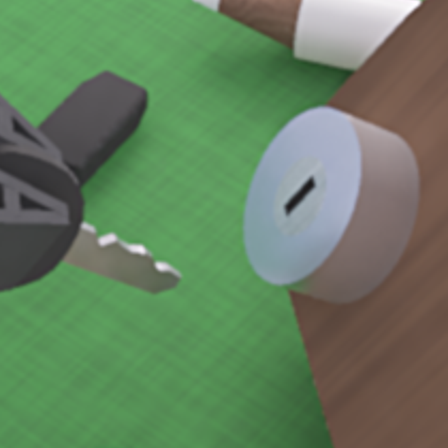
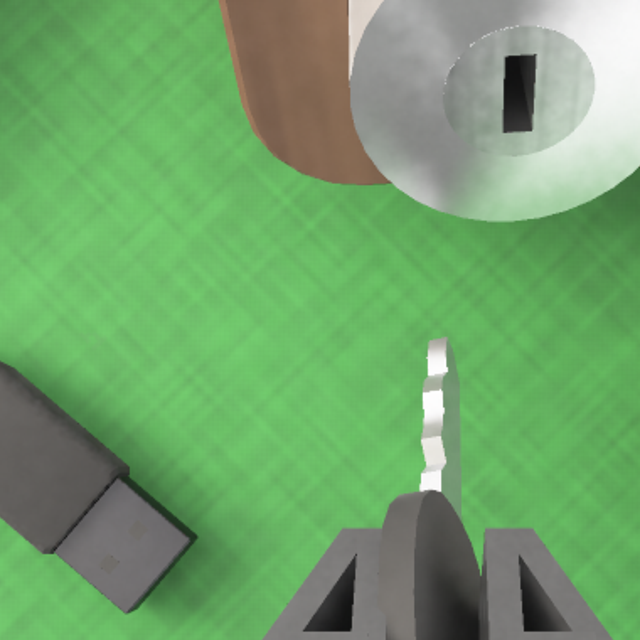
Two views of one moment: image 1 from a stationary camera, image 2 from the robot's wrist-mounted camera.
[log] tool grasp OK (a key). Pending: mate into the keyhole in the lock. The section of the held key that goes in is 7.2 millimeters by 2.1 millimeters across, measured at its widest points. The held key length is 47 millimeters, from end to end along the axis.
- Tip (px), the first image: (176, 280)
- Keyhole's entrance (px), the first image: (299, 196)
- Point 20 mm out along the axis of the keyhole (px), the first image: (200, 159)
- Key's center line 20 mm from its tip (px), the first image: (79, 244)
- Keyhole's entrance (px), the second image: (519, 94)
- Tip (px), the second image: (441, 344)
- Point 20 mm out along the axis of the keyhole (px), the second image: (549, 257)
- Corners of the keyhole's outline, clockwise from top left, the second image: (504, 55), (536, 53), (532, 130), (502, 132)
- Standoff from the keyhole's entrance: 1 mm
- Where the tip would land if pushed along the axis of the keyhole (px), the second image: (440, 338)
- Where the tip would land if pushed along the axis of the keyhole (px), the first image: (181, 281)

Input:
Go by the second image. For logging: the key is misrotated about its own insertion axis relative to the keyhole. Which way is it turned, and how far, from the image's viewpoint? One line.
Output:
counterclockwise 16 degrees

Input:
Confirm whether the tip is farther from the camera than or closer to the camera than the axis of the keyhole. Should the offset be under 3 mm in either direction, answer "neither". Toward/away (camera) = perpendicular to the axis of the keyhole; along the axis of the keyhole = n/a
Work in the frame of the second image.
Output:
Farther

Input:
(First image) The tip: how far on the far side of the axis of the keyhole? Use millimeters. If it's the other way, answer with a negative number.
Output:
26

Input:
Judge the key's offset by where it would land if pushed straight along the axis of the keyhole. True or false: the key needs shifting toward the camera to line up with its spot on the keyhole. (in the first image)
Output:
True
